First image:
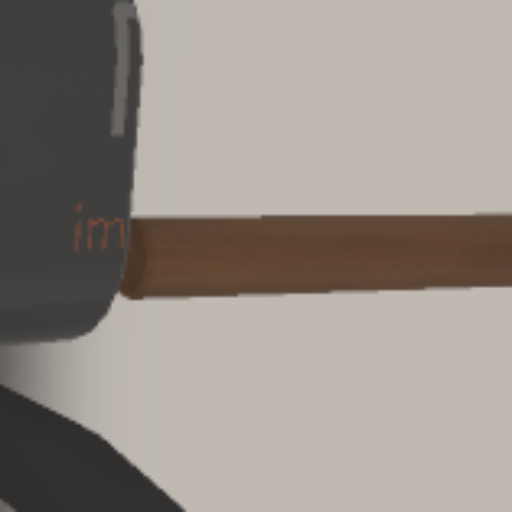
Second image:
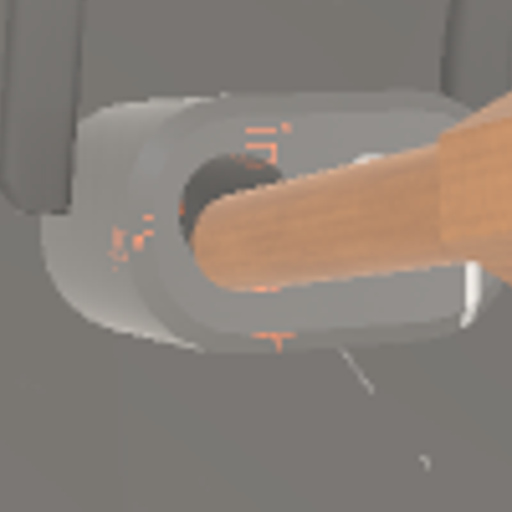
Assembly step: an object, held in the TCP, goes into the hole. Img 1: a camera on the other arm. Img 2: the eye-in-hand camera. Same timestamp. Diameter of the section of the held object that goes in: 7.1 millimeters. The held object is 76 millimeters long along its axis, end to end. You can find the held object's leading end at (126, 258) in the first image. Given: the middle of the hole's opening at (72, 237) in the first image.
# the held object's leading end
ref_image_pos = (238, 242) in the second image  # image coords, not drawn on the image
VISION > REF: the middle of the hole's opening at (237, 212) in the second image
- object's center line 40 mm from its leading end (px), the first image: (469, 251)
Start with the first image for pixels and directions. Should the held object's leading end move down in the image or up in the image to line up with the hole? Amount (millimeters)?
up, 2 mm
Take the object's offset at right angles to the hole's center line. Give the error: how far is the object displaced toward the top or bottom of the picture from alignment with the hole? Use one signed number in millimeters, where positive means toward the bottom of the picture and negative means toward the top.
+2 mm
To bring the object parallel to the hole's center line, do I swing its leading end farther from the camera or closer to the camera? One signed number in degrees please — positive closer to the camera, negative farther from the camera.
+5
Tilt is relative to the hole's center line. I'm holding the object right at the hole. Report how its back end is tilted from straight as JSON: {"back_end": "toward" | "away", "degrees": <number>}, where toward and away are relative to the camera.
{"back_end": "toward", "degrees": 5}
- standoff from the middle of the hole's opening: 7 mm
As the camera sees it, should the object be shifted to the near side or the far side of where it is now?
the near side
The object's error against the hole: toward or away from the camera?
Away
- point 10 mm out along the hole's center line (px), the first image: (165, 233)
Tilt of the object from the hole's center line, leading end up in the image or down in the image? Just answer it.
up
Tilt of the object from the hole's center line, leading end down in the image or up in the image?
up
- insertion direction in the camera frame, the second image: [-0.43, -0.03, 0.90]
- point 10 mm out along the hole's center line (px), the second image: (280, 215)
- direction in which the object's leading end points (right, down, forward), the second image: [-0.42, 0.06, 0.91]
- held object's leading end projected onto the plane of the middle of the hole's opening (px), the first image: (56, 262)
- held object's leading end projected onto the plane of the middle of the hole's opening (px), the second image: (207, 239)
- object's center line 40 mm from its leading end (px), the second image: (441, 205)
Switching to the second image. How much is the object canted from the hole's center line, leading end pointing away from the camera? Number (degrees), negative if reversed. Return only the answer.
+1
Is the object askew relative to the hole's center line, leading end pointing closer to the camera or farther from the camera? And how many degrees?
farther, 1 deg
